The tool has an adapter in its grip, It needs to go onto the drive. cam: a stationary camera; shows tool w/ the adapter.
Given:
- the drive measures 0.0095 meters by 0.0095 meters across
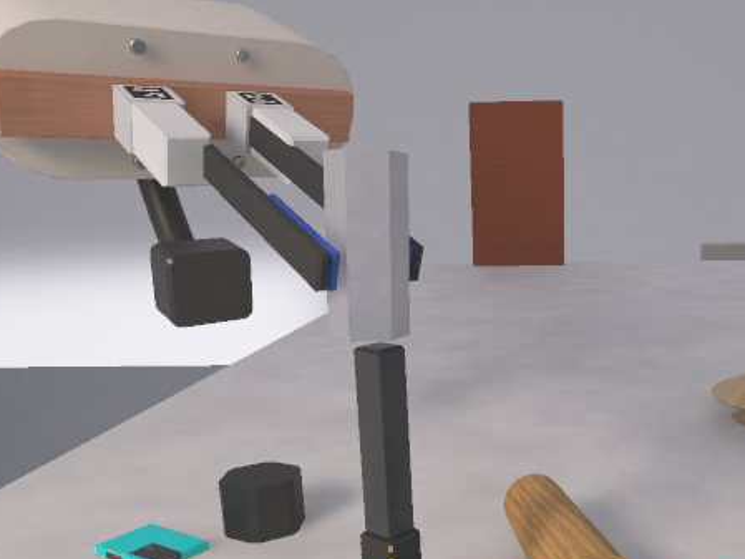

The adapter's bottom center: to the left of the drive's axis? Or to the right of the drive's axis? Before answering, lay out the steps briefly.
Bottom at (369, 336), drive at (379, 345)
Gap along the axis ≈ 2.6 mm
Pushed straight on, it lands at (370, 346)
Its miss has a component of 9.0 px to the left
Scale that way ≈ 4.02 px/mm
Offset = 9.0 / 4.02 = 2.2 mm
=> left
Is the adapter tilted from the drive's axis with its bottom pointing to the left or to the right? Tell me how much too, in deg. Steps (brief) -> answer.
Bottom at (369, 336)
30 mm back along its center line: (367, 214)
If it were straight, that would be at (361, 214)
The difference has a component of 5.3 px to the right
At about 4.19 px/mm, that's 5.3 / 4.19 = 1.3 mm
Its top leans asin(1.3 / 30) = 2° that way, so its bottom points to the left
=> 2° left
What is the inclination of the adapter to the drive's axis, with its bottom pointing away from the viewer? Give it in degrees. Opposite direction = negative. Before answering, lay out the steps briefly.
If it were straight, the adapter would be seen about 80° from end-on
It's seen about 82° from end-on
Its top leans 82 - 80 = 2° away from the viewer, so its bottom points toward the viewer
=> -2
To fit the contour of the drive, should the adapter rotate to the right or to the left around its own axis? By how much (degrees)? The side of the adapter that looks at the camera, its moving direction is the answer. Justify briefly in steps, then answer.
Across its bottom, its midline runs from (338, 339) to (398, 333)
Matched to the drive, that would run from (342, 339) to (394, 333)
So it's rolled about 10° to the left
=> 10° right
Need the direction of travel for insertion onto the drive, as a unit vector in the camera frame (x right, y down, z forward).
[0.02, 0.97, 0.24]
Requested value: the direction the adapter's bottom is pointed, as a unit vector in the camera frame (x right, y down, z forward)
[-0.02, 0.98, 0.20]
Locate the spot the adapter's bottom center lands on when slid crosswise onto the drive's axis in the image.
(378, 335)
